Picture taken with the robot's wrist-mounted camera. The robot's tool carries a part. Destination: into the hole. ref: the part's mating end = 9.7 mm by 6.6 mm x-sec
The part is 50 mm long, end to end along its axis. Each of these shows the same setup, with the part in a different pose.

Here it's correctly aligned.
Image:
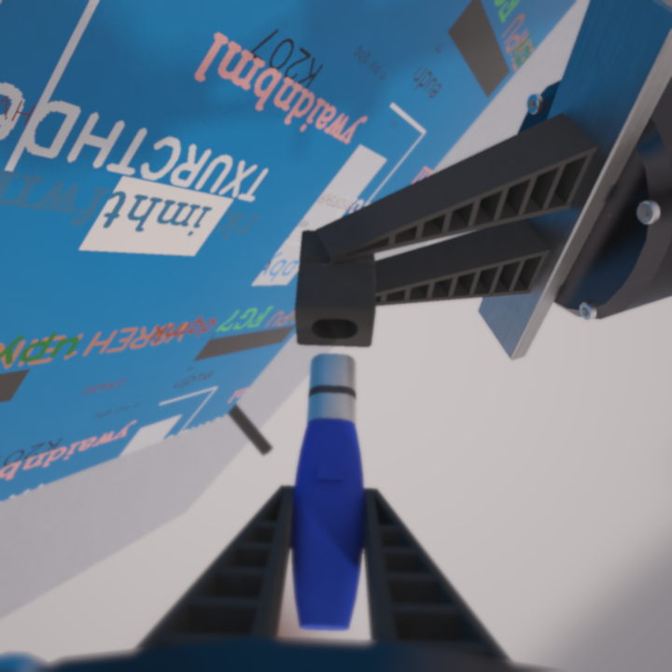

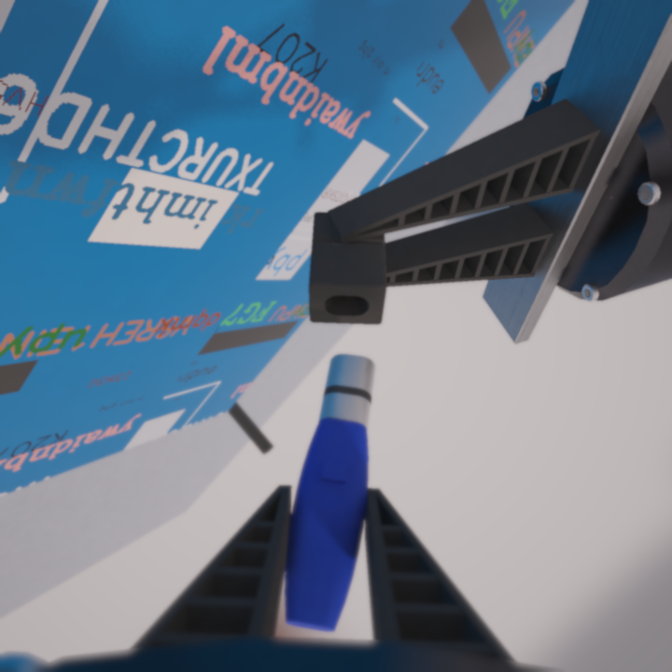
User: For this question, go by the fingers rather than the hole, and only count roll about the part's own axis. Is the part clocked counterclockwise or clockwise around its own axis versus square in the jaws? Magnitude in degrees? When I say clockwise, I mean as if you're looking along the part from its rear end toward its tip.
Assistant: 0°
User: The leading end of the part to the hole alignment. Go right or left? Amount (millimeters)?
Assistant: 2 mm left
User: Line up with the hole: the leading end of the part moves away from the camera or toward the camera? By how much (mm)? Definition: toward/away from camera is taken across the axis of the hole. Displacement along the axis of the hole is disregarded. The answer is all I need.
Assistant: 1 mm away
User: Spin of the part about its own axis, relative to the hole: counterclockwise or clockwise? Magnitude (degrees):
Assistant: 0°
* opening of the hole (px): (346, 306)
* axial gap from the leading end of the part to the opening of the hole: 16 mm

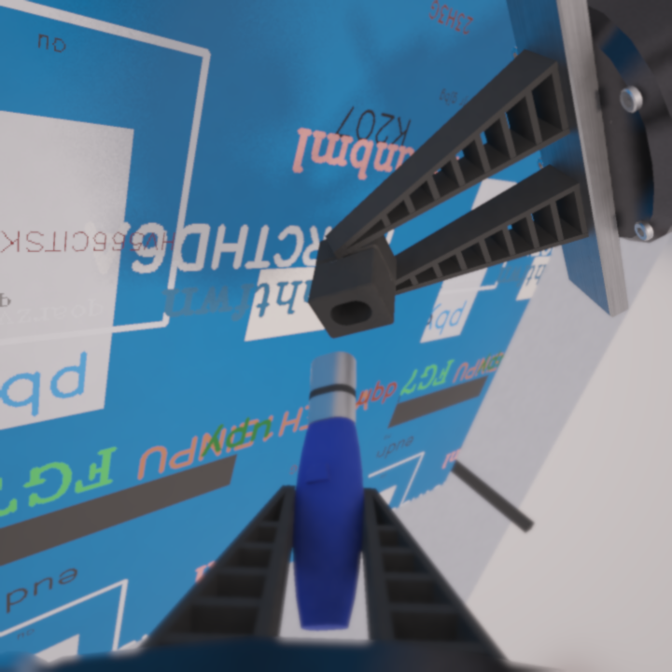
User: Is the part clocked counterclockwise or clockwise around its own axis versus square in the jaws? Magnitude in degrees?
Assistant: 29° counterclockwise
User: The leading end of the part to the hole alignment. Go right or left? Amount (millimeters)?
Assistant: 2 mm right
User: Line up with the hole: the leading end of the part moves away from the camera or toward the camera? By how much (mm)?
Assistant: 4 mm away
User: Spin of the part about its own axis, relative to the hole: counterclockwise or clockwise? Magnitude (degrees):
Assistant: 2° counterclockwise
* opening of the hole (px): (351, 313)
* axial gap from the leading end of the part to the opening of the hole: 19 mm

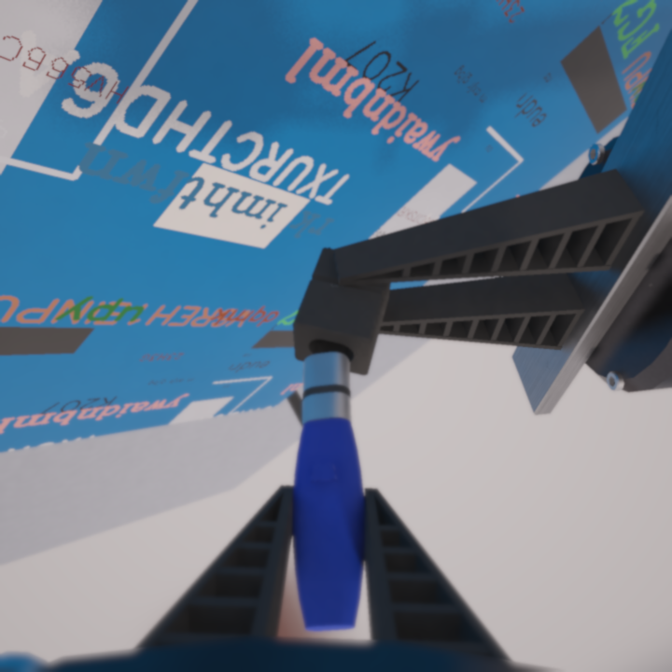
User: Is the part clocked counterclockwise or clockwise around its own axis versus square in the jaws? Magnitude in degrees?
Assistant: 12° counterclockwise
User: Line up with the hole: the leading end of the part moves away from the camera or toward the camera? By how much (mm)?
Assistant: 2 mm away
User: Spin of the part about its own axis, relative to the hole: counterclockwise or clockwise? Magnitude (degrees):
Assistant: 12° counterclockwise
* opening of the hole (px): (331, 351)
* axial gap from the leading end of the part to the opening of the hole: 4 mm

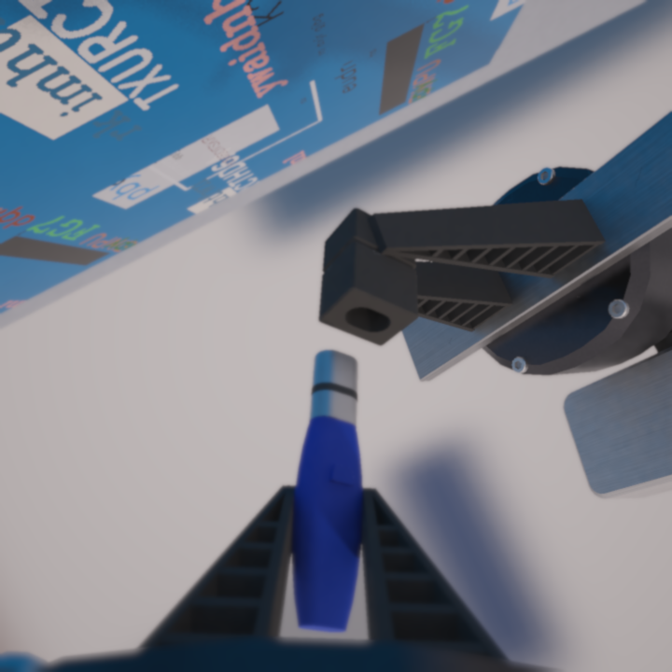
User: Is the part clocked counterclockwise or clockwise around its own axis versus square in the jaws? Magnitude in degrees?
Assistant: 29° clockwise
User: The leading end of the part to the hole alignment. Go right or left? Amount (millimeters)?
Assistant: 6 mm right
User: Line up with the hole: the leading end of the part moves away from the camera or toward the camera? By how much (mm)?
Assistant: 3 mm toward
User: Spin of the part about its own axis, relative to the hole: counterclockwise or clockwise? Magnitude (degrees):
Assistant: 1° counterclockwise
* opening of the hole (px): (367, 320)
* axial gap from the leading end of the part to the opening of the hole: 8 mm

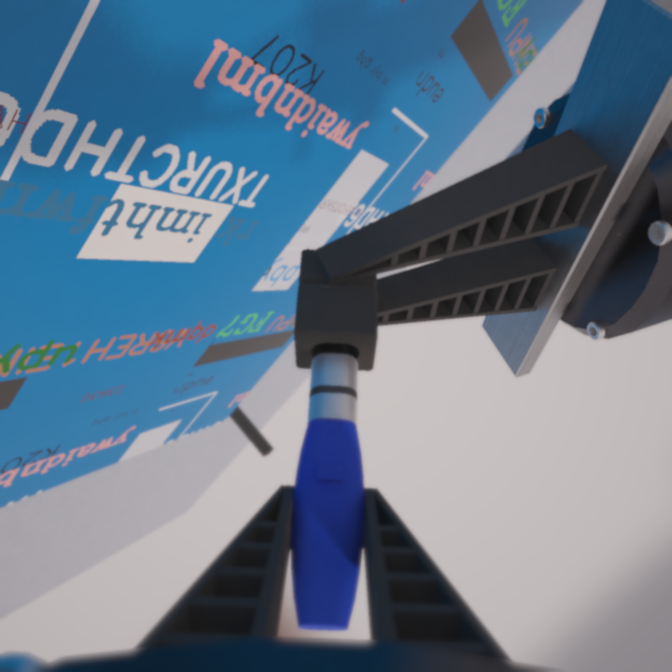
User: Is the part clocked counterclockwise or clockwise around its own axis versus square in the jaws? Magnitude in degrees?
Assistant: 0°
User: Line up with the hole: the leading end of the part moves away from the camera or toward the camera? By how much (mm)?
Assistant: 0 mm
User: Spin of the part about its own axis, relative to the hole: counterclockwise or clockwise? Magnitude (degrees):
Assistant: 0°
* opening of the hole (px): (335, 352)
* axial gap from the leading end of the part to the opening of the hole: 2 mm

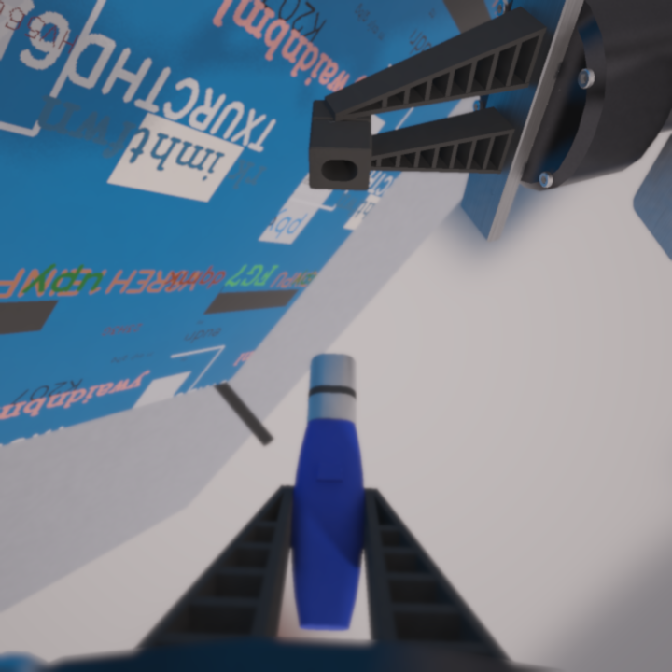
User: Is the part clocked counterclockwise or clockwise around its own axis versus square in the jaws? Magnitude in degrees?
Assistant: 0°
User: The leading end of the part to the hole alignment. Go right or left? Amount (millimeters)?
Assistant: 0 mm
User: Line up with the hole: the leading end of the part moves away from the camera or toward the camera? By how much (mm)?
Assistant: 0 mm
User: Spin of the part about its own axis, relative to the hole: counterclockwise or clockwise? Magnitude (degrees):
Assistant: 0°
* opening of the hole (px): (339, 170)
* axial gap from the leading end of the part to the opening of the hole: 64 mm

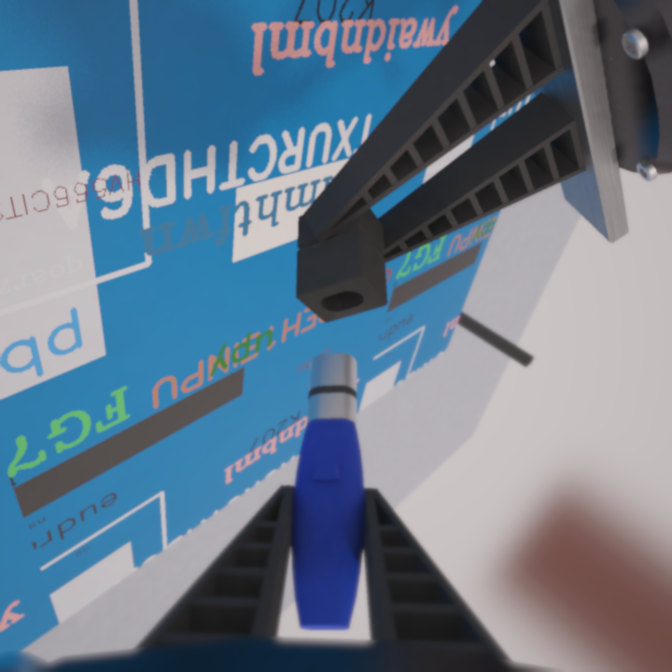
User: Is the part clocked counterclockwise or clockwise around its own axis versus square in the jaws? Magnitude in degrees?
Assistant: 9° counterclockwise
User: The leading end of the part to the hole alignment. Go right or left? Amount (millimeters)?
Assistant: 2 mm right
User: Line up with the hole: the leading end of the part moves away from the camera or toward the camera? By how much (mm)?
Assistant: 3 mm away
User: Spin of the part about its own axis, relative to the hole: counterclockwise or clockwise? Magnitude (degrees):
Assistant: 22° clockwise
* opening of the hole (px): (342, 301)
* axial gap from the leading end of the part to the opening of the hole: 17 mm
